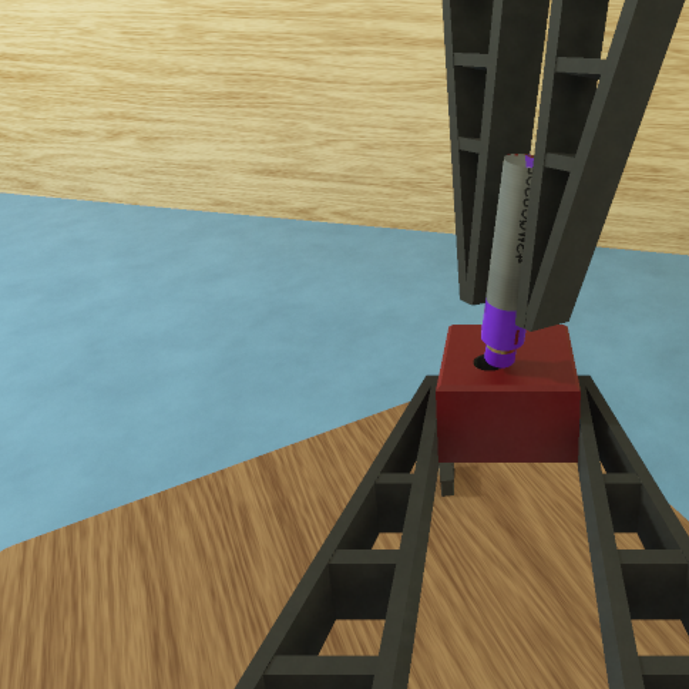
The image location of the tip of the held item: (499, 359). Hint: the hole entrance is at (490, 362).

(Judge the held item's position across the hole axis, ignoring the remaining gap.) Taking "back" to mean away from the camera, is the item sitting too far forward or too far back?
too far forward
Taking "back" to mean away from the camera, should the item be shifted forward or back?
back
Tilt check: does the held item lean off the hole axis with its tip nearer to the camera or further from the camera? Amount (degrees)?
further, 5 degrees
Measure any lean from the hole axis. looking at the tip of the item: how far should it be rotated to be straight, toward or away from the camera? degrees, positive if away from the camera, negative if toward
-5°
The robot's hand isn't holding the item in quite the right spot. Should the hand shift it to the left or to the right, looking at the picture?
It should shift it to the left.
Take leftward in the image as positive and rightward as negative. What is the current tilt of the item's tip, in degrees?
7°
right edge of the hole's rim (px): (506, 361)
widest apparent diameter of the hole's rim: 32 px
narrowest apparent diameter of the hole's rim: 16 px
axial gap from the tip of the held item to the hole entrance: 2 mm
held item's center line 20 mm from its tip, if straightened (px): (499, 261)
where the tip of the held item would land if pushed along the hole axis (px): (499, 366)
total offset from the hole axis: 2 mm
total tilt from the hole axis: 9 degrees
